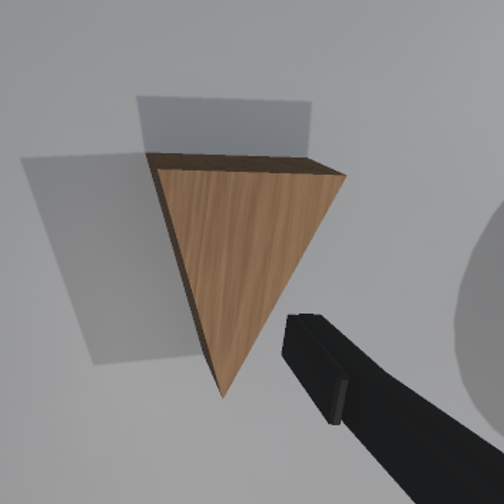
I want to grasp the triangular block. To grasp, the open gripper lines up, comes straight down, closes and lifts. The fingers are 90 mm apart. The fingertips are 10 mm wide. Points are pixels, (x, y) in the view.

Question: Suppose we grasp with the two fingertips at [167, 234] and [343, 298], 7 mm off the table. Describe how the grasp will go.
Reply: A finger hits the triangular block on the way in.
